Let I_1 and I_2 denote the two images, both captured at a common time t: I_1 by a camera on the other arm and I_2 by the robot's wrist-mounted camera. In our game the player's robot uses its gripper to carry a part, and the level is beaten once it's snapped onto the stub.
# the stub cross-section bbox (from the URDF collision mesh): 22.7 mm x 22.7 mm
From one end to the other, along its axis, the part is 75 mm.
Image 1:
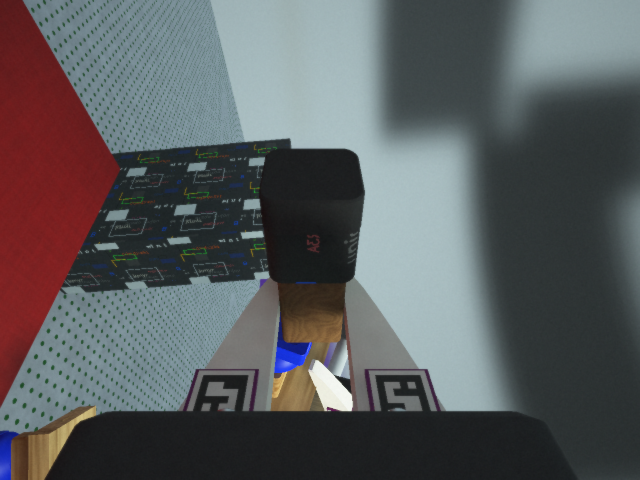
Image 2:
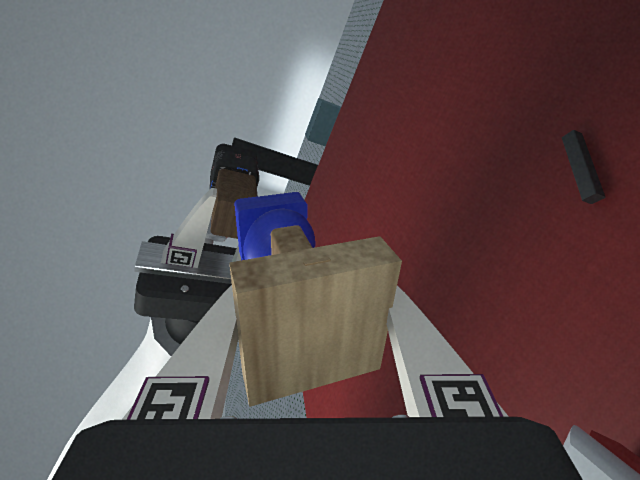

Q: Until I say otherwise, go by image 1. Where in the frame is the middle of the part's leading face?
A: (283, 315)
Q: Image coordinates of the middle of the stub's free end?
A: (311, 317)
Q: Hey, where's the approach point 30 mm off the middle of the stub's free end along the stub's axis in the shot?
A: (311, 356)
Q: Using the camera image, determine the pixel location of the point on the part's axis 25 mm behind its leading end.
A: (281, 339)
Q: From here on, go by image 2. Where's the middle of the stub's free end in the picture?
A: (234, 221)
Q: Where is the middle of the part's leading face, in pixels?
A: (269, 223)
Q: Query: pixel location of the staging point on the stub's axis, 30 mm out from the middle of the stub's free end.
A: (235, 256)
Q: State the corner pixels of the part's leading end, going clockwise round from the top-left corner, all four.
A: (234, 199), (300, 190), (299, 245), (239, 255)
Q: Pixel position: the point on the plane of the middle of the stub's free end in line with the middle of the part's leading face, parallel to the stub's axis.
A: (266, 202)
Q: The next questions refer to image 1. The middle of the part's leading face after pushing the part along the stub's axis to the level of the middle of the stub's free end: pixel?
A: (281, 288)
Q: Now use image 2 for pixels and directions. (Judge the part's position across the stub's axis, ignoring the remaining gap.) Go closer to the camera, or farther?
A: Farther.
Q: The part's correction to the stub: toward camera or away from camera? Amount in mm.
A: Away from camera, 10.4 mm.
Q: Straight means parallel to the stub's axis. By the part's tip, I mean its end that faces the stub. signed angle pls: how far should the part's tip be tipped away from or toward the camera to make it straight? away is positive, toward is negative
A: -3°
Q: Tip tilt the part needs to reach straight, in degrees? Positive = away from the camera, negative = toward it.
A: -3°
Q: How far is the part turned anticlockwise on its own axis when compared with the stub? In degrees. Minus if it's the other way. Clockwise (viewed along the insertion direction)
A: +18
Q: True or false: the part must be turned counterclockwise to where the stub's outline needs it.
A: False
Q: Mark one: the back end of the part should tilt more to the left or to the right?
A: left
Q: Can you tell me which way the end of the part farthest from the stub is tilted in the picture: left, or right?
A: Right
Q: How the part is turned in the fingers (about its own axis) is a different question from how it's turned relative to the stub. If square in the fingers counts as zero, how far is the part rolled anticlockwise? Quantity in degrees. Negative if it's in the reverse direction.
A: -2
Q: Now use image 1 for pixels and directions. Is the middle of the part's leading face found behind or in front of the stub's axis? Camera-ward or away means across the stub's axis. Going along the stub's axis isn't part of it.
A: behind
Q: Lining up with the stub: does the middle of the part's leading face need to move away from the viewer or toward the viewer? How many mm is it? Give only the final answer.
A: 16.2 mm toward
